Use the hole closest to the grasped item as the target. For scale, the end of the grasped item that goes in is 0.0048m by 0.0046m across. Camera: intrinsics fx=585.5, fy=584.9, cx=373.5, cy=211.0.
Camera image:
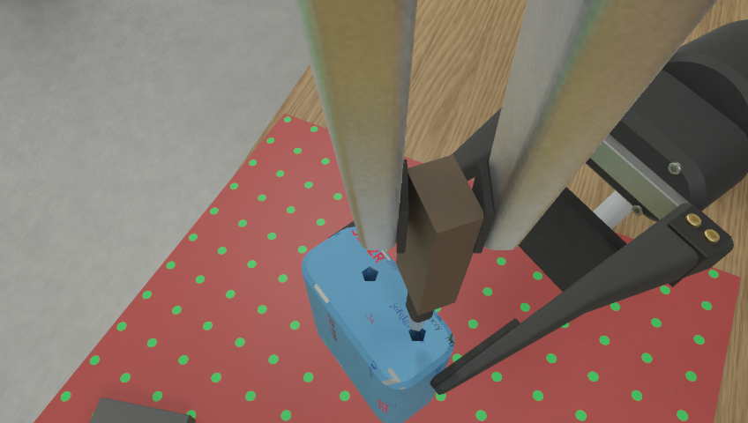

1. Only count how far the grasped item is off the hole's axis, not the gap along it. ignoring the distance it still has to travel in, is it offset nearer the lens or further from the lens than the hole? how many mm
further from the lens, 1 mm

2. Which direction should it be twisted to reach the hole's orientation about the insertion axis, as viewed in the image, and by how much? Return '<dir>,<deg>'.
counterclockwise,16

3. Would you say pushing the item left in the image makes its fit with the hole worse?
Yes
